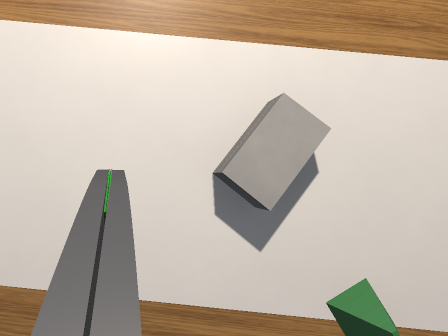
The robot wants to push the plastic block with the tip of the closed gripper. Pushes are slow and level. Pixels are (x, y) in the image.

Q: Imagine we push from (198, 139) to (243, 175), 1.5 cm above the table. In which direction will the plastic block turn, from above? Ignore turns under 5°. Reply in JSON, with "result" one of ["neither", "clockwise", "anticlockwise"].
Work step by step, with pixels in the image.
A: In the image, it goes mostly right.
The center of mass is at (269, 151).
The push's line passes below the center of mass.
Pushing right, below the center of mass, turns it counterclockwise.
Answer: {"result": "anticlockwise"}
